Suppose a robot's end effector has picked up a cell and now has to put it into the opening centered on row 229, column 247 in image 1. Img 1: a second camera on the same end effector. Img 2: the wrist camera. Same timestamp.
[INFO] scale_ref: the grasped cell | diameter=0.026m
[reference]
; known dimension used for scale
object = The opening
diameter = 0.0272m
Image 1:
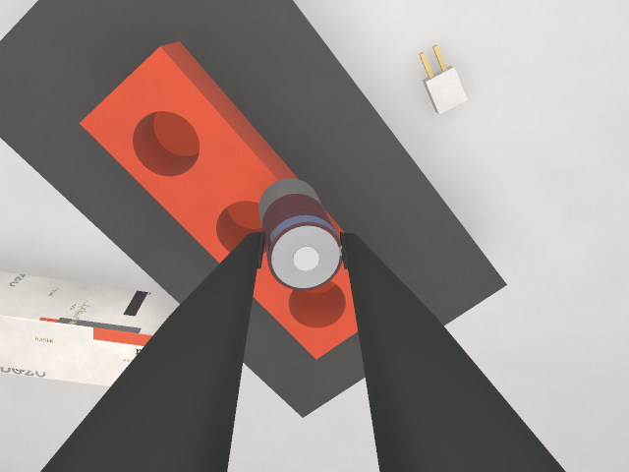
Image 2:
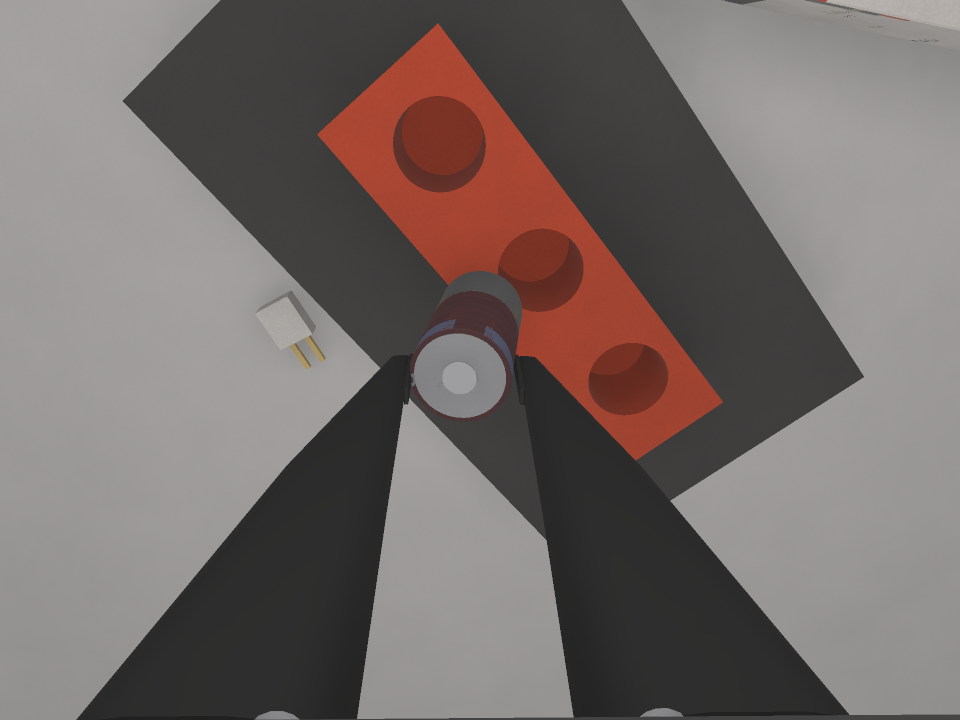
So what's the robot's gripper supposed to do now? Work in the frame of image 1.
Swing the cell's back end 8 degrees to the left, pivoting on its tip. Shift the cell 16.5 mm to the left and 14.8 mm away from the viewer. Then push it straight in.
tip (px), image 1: [289, 207]
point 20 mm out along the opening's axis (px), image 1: [242, 249]
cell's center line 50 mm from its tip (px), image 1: [305, 257]
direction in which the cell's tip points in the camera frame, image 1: [-0.16, -0.39, 0.91]
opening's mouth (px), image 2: [540, 271]
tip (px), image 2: [481, 310]
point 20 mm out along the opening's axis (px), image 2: [548, 291]
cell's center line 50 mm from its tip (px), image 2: [459, 376]
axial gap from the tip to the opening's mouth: 3.2 mm
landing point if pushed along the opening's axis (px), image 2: [481, 306]
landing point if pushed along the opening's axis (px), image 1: [289, 204]
